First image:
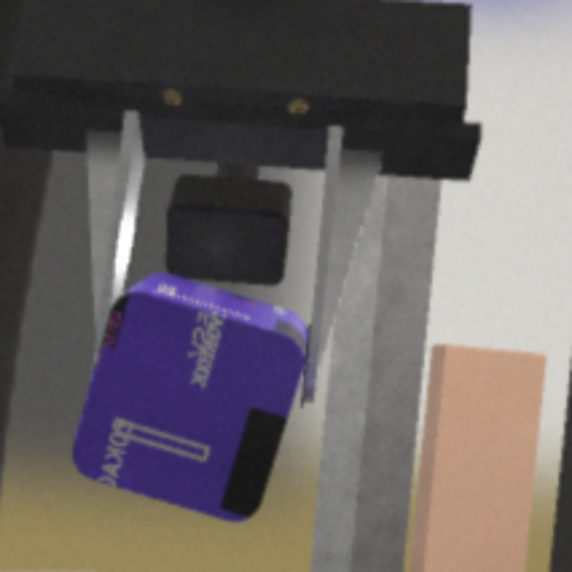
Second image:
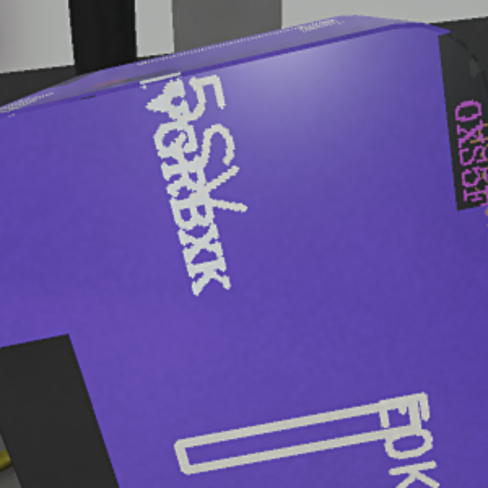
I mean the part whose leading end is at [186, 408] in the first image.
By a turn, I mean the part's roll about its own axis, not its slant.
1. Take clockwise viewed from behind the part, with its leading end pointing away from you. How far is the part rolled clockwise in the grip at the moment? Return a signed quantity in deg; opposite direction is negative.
-12
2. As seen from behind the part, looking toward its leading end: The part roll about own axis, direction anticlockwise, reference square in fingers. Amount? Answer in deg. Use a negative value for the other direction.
+12
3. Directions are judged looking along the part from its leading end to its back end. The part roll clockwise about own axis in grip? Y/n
Yes
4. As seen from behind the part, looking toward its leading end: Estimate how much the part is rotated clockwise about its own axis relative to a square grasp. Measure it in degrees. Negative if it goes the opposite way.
-12
